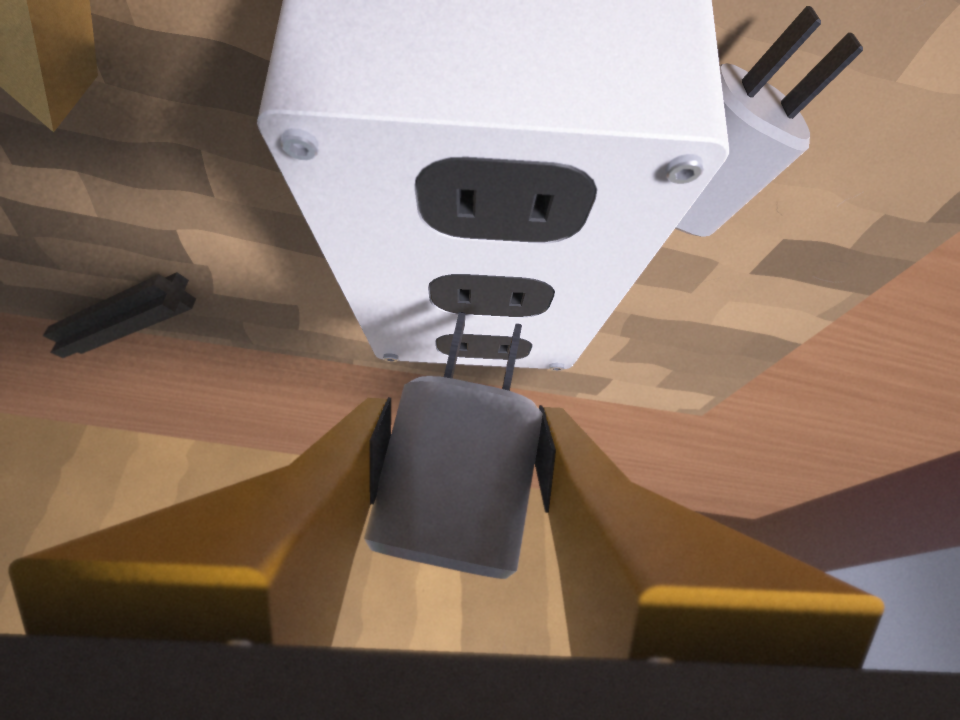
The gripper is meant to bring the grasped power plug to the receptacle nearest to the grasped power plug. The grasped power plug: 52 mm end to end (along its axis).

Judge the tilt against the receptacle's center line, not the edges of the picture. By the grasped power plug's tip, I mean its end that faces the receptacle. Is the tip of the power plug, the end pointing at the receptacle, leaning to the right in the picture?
Yes
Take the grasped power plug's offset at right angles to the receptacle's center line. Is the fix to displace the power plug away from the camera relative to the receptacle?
Yes
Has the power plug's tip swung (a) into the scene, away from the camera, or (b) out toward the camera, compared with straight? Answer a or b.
a
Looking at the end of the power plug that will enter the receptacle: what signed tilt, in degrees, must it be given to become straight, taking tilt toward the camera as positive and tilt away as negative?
2.5°
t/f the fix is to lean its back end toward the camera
false
